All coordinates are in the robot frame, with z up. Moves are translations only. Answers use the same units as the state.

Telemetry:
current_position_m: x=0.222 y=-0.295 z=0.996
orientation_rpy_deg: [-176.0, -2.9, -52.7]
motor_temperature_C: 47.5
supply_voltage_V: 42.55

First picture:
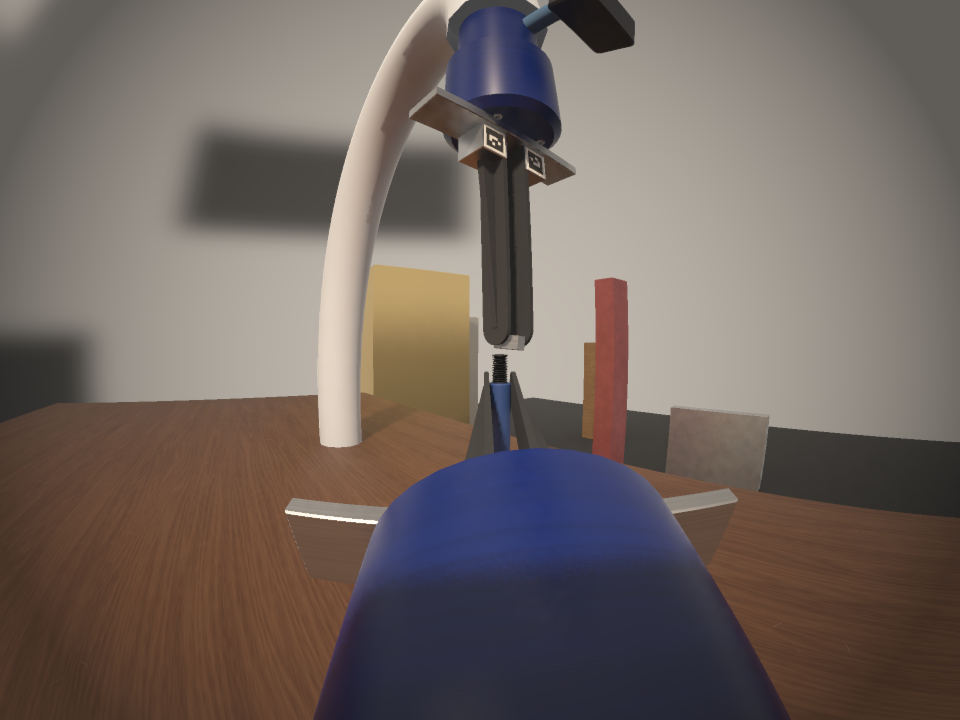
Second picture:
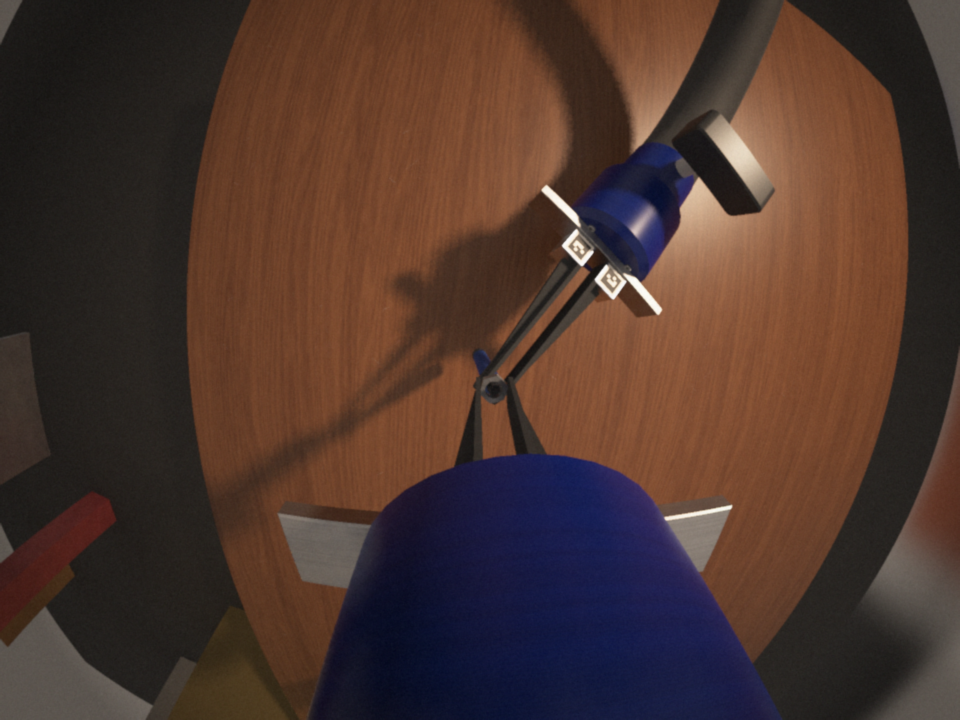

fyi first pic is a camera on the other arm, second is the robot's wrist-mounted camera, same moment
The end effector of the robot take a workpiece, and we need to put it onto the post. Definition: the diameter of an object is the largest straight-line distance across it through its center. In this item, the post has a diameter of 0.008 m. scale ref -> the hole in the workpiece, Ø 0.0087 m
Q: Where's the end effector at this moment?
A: x=0.222 y=-0.295 z=0.996
